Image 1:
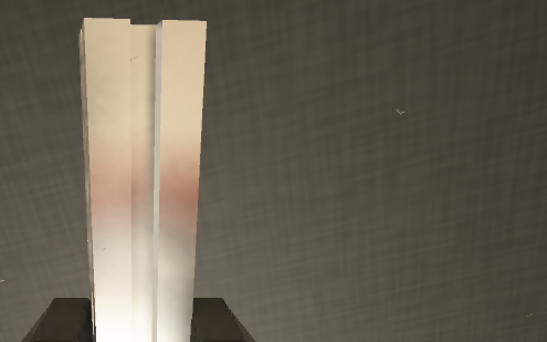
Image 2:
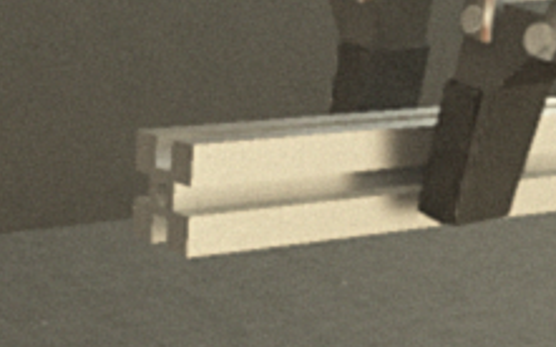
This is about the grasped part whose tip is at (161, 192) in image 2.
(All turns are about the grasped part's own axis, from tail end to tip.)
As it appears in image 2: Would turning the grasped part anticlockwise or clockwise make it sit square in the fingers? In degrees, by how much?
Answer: Clockwise, 9°
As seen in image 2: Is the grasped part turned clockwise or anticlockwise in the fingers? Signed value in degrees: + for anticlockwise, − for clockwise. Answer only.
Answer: +9
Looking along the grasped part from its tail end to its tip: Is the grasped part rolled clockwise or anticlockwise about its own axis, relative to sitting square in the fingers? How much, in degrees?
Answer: Clockwise, 9°
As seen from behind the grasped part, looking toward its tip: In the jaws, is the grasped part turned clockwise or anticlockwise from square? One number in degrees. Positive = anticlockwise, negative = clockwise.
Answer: -9
